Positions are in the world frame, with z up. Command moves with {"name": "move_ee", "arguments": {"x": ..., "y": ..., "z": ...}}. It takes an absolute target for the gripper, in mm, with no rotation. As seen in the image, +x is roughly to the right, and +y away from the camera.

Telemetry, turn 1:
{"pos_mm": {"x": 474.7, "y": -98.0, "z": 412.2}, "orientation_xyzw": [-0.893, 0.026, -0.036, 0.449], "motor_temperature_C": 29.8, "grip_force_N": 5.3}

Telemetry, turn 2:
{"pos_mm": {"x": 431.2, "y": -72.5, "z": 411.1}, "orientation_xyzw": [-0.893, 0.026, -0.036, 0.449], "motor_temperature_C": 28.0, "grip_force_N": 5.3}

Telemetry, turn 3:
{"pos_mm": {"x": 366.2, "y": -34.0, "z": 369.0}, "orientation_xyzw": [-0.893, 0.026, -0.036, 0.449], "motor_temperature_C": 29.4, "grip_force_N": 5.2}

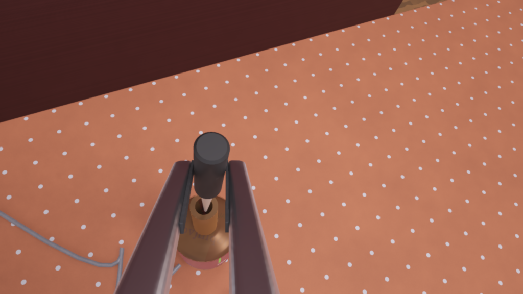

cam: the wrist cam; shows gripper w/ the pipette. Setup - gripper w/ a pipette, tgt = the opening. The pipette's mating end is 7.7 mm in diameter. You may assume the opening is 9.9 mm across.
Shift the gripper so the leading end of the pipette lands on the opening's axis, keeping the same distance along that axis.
{"name": "move_ee", "arguments": {"x": 365.4, "y": -31.1, "z": 369.0}}
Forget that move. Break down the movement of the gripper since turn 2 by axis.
{"x": -65.0, "y": 38.5, "z": -42.1}
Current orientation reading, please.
[-0.893, 0.026, -0.036, 0.449]
